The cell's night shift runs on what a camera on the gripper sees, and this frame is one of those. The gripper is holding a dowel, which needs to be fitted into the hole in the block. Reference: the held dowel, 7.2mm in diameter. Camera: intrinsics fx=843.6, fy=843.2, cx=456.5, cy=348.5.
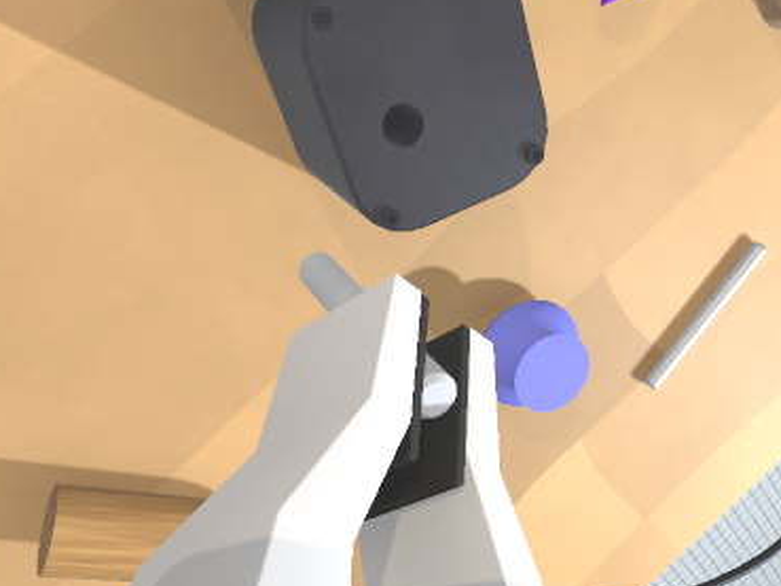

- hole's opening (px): (403, 125)
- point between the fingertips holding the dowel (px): (391, 339)
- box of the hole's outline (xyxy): [382, 103, 423, 147]
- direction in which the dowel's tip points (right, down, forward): [-0.44, -0.41, 0.80]
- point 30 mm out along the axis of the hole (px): (467, 155)
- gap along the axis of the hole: 8.8 mm
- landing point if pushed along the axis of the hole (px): (304, 255)
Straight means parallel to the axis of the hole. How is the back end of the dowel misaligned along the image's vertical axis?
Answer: Tilted down
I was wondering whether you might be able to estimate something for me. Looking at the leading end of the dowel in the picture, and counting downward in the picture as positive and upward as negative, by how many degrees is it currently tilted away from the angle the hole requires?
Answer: -2°
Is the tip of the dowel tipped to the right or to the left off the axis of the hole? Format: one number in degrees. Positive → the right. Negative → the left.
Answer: -2
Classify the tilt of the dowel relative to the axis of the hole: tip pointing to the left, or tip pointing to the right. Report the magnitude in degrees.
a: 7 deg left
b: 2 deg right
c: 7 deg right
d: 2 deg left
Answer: d
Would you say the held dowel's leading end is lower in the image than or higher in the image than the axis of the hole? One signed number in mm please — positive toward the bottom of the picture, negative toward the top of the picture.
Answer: +23.5
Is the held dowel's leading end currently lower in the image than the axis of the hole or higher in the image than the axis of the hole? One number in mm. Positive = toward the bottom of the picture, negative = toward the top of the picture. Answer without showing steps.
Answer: +23.5
